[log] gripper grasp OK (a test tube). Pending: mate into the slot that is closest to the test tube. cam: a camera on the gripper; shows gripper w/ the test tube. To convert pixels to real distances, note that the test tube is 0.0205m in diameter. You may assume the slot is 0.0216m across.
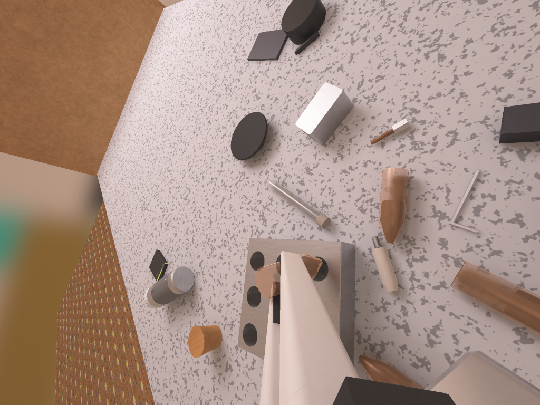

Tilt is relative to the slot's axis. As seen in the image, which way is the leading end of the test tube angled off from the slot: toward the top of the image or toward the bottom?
top

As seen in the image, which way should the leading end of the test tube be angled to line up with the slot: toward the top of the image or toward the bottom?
bottom

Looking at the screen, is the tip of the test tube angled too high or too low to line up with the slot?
Too high

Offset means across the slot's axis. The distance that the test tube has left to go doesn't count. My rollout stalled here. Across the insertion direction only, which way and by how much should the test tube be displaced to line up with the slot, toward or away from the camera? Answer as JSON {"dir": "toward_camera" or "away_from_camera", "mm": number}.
{"dir": "away_from_camera", "mm": 7}

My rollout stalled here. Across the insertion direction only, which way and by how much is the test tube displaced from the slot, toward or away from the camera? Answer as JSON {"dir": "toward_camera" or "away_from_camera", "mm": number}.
{"dir": "toward_camera", "mm": 7}

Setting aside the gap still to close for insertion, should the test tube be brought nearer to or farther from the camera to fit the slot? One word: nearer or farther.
farther

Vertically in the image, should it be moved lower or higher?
Lower

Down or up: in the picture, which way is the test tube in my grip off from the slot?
up

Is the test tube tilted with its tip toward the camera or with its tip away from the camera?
It's tilted 8° with its tip toward the camera.

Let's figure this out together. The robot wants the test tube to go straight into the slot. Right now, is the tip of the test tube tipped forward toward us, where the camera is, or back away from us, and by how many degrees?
Forward toward us, 8 degrees.

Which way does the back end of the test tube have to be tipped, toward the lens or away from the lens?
Toward the lens
